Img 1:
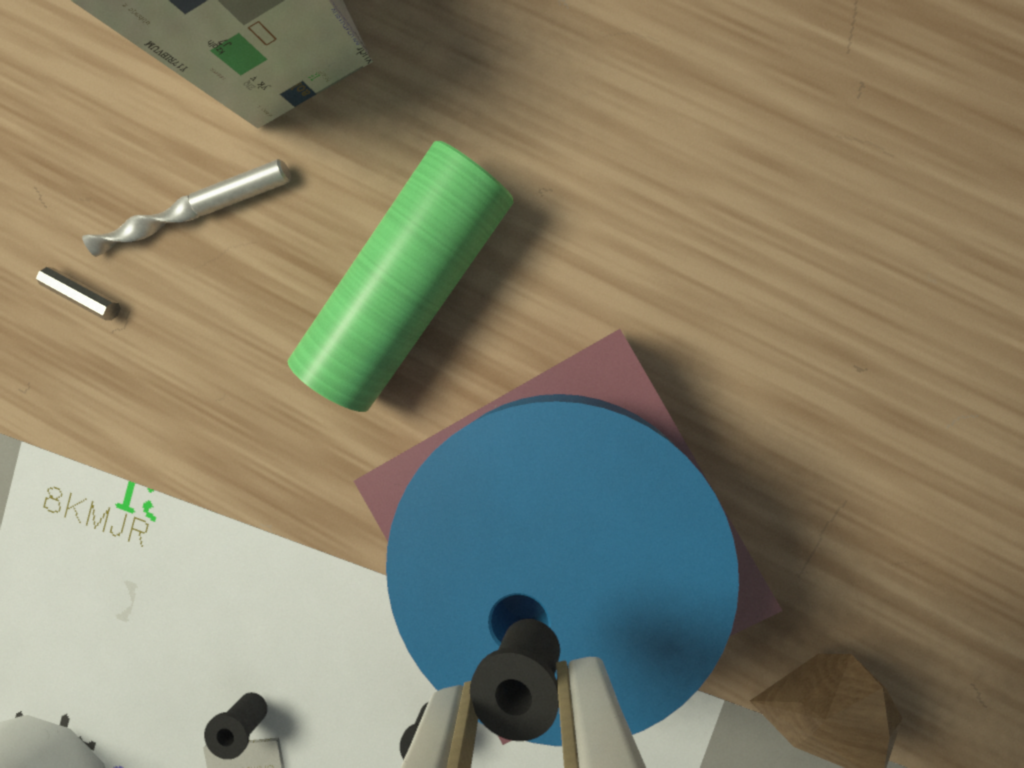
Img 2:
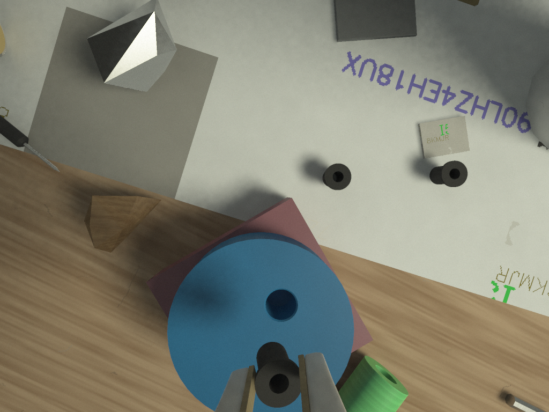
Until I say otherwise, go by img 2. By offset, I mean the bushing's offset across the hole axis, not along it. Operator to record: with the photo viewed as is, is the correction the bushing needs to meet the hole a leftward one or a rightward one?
Rightward

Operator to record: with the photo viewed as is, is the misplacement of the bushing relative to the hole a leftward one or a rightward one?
Leftward

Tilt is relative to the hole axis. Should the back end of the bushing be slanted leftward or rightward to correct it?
It should be slanted leftward.

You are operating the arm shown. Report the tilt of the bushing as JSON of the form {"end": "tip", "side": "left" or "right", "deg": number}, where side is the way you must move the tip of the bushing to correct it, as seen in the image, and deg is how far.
{"end": "tip", "side": "right", "deg": 6}

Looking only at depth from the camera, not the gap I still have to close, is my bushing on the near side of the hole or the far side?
It's on the far side.

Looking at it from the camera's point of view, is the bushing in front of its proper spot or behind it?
behind

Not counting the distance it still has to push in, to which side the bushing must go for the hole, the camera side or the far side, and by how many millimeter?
To the camera side, 9.1 mm.
